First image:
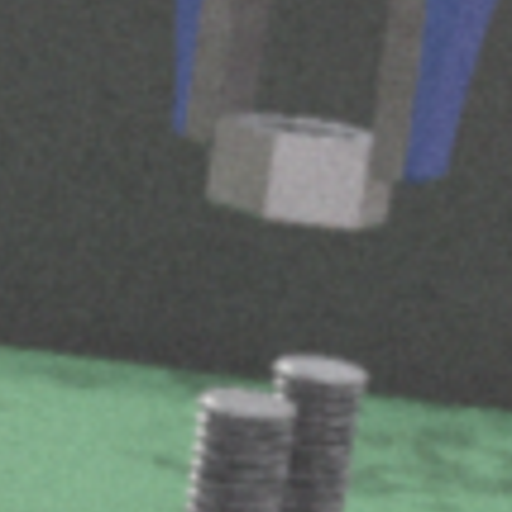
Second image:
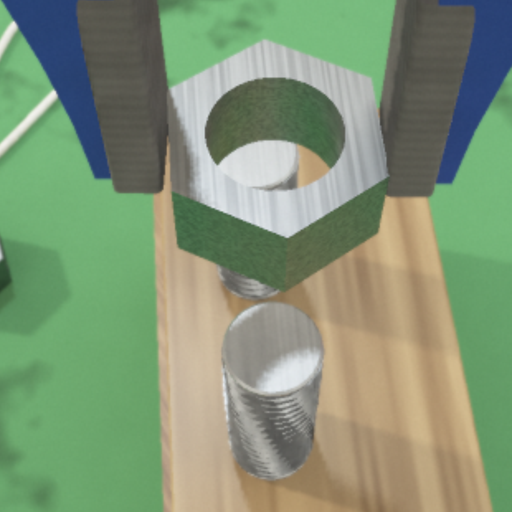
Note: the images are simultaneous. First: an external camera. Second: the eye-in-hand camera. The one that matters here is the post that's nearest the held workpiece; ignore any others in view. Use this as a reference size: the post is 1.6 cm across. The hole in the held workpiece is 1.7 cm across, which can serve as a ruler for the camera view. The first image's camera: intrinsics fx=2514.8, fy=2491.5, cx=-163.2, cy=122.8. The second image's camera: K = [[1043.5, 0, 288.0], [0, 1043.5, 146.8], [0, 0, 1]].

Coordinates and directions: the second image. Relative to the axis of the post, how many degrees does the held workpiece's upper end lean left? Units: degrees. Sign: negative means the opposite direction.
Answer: -1
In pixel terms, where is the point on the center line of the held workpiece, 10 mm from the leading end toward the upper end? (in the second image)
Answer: (274, 149)
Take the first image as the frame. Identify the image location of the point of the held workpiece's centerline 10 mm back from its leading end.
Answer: (305, 151)
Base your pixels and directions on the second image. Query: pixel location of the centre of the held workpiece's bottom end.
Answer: (273, 192)
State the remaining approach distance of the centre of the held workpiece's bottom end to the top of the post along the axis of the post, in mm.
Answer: 31.2 mm
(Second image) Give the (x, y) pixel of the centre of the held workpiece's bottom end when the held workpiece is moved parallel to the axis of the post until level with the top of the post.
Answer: (271, 298)
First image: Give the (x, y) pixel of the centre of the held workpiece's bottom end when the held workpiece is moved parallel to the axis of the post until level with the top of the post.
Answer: (268, 393)
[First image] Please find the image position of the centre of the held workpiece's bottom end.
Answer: (295, 210)
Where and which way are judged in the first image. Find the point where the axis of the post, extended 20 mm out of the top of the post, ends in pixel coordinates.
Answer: (265, 281)
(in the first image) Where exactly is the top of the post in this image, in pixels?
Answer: (248, 400)
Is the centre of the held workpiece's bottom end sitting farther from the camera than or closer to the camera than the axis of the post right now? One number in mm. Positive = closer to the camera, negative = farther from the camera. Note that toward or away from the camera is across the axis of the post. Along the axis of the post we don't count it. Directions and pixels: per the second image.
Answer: -7.9
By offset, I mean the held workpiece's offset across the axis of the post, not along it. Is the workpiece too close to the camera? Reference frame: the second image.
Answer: No.
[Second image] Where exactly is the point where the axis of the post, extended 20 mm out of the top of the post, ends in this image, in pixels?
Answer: (273, 286)
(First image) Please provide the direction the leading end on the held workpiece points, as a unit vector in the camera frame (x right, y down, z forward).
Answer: [-0.13, 0.98, 0.14]
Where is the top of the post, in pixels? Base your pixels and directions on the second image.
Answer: (272, 346)
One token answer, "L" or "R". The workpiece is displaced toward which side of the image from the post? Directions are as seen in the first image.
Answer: R
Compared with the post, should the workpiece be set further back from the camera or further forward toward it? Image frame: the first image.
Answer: Further forward
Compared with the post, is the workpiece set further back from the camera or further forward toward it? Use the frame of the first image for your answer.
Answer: Further back
